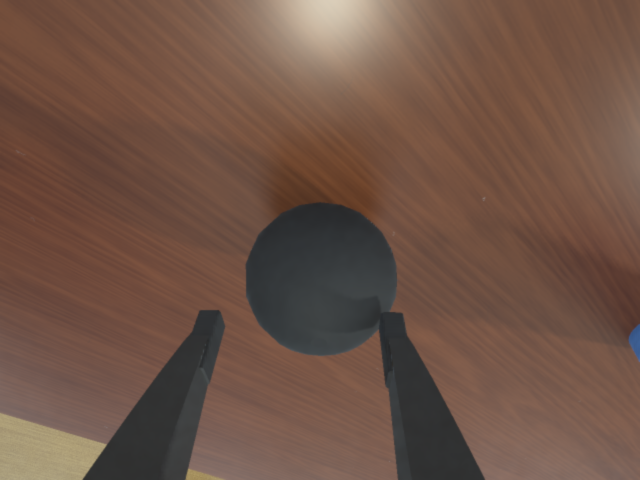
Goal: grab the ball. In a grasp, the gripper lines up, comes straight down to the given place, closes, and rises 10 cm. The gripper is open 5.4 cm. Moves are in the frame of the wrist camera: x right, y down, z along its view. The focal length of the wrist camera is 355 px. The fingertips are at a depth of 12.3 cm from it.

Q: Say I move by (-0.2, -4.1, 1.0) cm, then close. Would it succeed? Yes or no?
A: No

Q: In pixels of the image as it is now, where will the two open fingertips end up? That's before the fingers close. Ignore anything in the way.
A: (226, 203) and (370, 204)

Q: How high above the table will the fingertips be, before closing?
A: 1.9 cm

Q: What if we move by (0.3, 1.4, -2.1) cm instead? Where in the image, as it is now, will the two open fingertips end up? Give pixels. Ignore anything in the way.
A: (213, 382) and (401, 385)

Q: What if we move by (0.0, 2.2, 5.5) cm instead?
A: (253, 337) and (361, 339)
